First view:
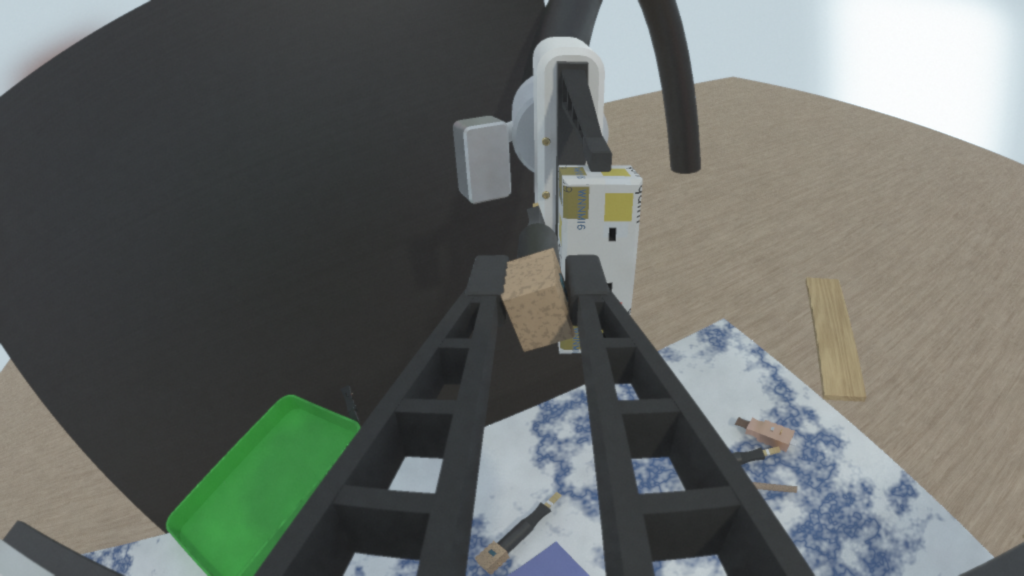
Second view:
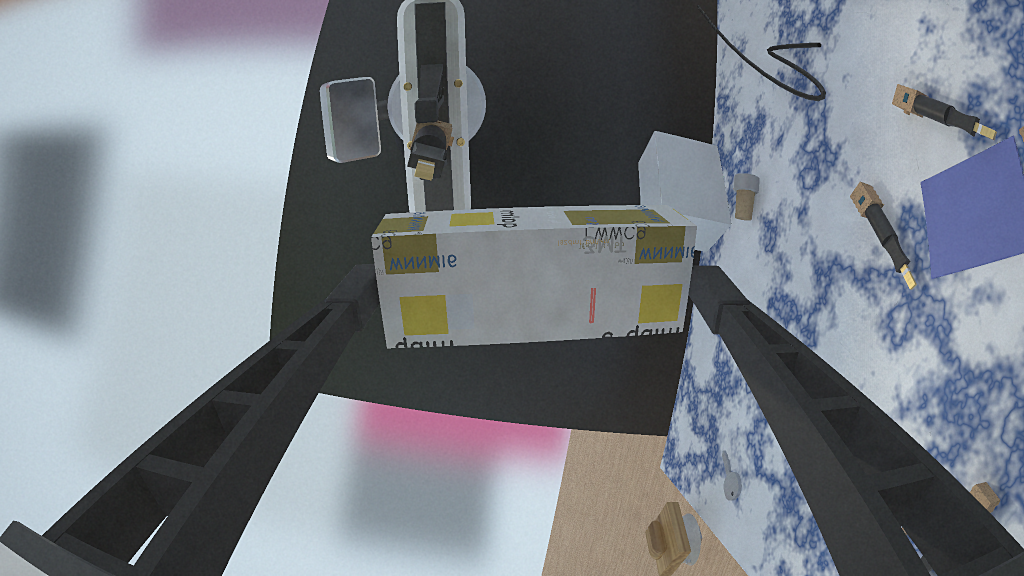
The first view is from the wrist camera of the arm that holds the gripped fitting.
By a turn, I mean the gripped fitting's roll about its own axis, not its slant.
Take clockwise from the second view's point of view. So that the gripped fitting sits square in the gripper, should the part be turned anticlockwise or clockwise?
anticlockwise
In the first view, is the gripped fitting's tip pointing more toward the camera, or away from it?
away
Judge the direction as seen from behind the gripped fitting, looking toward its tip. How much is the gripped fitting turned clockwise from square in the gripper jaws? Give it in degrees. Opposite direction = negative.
-18
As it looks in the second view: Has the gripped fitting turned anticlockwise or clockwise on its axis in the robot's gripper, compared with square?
clockwise
